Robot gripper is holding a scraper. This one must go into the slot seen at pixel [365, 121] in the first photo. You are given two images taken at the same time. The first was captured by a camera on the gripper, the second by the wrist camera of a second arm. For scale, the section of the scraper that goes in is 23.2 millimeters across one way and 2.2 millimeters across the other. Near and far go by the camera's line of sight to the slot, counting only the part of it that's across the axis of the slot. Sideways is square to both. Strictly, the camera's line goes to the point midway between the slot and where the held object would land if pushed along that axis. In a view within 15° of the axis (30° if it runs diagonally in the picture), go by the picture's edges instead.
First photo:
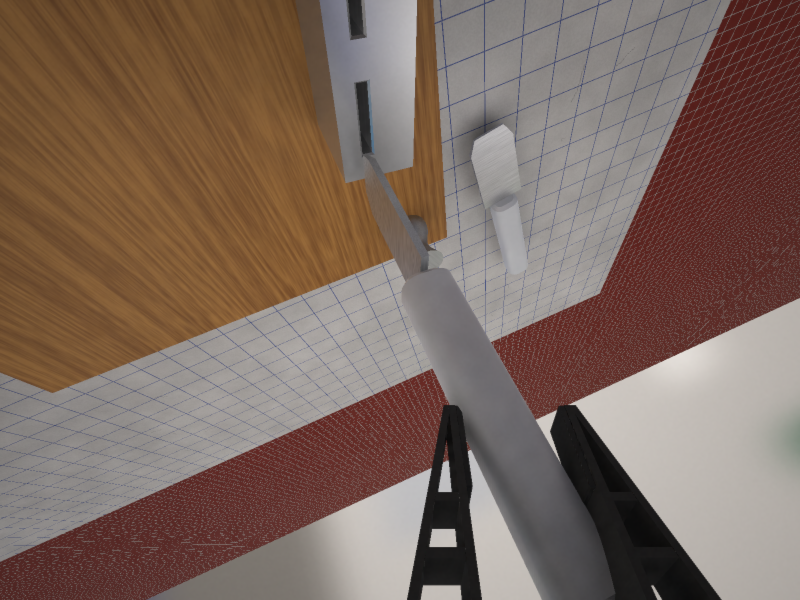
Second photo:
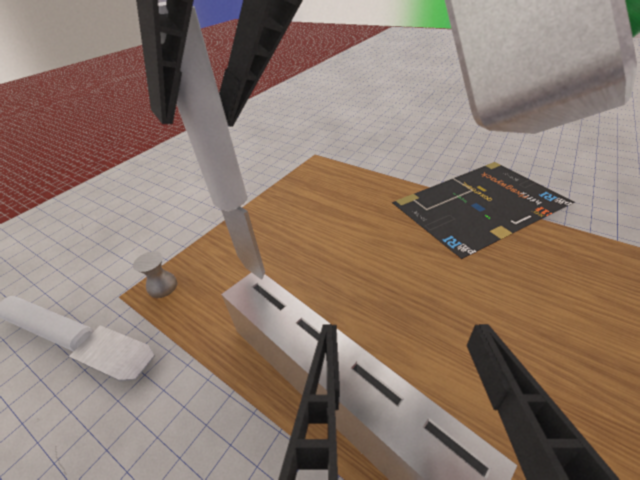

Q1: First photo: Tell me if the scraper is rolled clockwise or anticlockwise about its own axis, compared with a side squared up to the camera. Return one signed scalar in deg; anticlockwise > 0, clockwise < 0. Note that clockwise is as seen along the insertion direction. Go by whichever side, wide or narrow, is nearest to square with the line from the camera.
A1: -18
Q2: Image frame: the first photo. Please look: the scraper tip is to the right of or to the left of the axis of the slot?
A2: Left
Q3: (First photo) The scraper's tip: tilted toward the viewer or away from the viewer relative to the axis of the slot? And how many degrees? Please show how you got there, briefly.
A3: If it were straight, the scraper would be seen about 40° from end-on
It's seen about 42° from end-on
Its rear end leans 42 - 40 = 2° away from the viewer, so its tip points toward the viewer
So: Toward, 2 degrees
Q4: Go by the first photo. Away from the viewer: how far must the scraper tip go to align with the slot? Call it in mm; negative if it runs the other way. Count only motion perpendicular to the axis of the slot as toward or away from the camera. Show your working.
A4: The first photo: tip at (366, 173), slot at (365, 121)
The second photo: tip at (253, 273), slot at (268, 296)
Let g be the gap along the axis, d the offset away from the first photo's camera, and s the offset to the right in the first photo
s ≈ -8.2 mm
In the first photo it looks 13.9 mm out along the axis: 0.57 g + 0.82 d + 0.04 s = 13.9
In the second photo it looks -4.8 mm across the axis (right is positive): -0.76 d - 0.65 s = -4.8
Solving: g = 5.8 mm, d = 13.3 mm
So: -13.3
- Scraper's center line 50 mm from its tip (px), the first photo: (423, 283)
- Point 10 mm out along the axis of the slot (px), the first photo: (375, 138)
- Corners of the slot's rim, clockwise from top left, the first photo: (356, 84), (367, 82), (372, 153), (363, 155)
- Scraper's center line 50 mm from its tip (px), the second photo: (231, 203)
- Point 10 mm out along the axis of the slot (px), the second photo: (265, 284)
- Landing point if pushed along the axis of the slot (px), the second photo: (255, 279)
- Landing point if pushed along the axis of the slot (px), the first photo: (360, 163)
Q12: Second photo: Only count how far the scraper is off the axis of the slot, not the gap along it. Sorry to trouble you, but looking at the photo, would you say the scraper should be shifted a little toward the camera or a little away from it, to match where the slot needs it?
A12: toward
